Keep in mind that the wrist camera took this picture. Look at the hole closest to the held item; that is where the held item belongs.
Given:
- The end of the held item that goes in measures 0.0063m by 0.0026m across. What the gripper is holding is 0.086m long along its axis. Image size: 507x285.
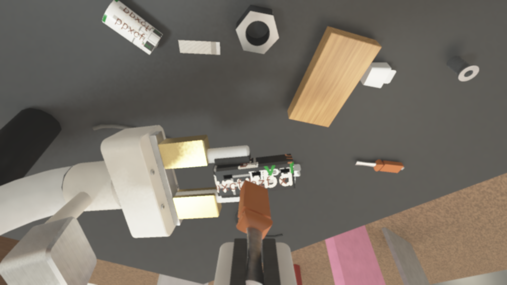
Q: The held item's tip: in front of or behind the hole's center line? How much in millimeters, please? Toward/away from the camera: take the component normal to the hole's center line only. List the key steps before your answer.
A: Tip at (253, 184), hole at (256, 173)
Gap along the axis ≈ 18.1 mm
Pushed straight in, it lands at (253, 173)
Its miss has a component of 0.2 px toward the viewer
Scale that way ≈ 1.09 px/mm
Offset = 0.2 / 1.09 = 0.2 mm
=> in front, 0.2 mm
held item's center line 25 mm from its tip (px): (254, 203)
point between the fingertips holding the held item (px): (254, 248)
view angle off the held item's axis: 29°
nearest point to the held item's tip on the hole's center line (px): (256, 184)
